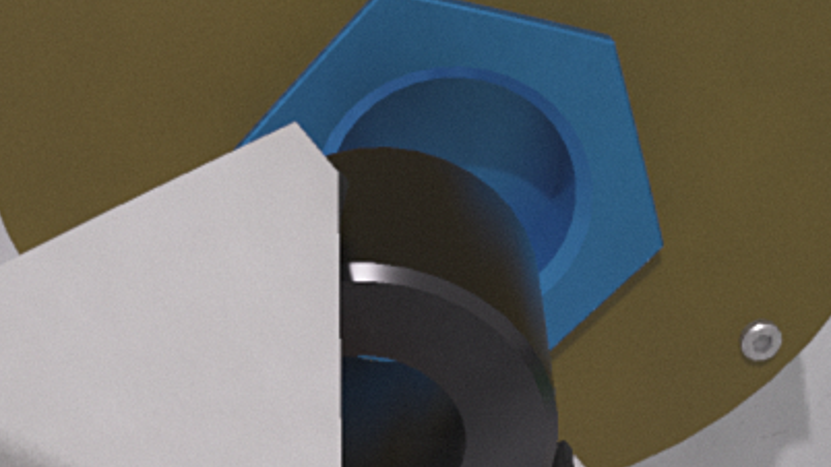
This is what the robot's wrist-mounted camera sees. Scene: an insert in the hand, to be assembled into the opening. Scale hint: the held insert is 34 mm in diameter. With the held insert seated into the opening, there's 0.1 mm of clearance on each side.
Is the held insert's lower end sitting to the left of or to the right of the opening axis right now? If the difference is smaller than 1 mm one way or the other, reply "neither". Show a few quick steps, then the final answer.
Leading end at (383, 292), opening at (453, 203)
Gap along the axis ≈ 30.8 mm
Pushed straight in, it lands at (386, 189)
Its miss has a component of 66.6 px to the left
Scale that way ≈ 7.41 px/mm
Offset = 66.6 / 7.41 = 9.0 mm
=> left
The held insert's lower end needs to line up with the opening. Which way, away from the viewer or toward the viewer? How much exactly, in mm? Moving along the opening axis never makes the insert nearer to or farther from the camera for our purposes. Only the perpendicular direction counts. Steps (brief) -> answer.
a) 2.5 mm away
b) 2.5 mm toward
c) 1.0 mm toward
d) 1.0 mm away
Leading end at (383, 292), opening at (453, 203)
Gap along the axis ≈ 30.8 mm
Pushed straight in, it lands at (386, 189)
Its miss has a component of 17.0 px toward the viewer
Scale that way ≈ 6.88 px/mm
Offset = 17.0 / 6.88 = 2.5 mm
=> a
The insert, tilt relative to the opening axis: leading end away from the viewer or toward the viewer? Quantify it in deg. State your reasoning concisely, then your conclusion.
Leading end at (383, 292)
20 mm back along its center line: (370, 396)
If it were straight, that would be at (381, 390)
The difference has a component of 5.8 px away from the viewer
At about 9.14 px/mm, that's 5.8 / 9.14 = 0.6 mm
Its rear end leans asin(0.6 / 20) = 2° that way, so its leading end points toward the viewer
=> toward, 2 degrees
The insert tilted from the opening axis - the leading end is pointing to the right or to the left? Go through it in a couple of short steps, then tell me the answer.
Leading end at (383, 292)
20 mm back along its center line: (370, 396)
If it were straight, that would be at (381, 390)
The difference has a component of 11.1 px to the left
At about 10.79 px/mm, that's 11.1 / 10.79 = 1.0 mm
Its rear end leans asin(1.0 / 20) = 3° that way, so its leading end points to the right
=> right
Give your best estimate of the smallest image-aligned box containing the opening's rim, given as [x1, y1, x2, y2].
[327, 81, 577, 314]
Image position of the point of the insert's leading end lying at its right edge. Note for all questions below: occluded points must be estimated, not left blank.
(539, 288)
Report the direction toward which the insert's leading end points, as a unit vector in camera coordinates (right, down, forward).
[0.04, -0.46, 0.89]
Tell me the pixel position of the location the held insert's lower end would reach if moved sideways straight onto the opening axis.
(466, 308)
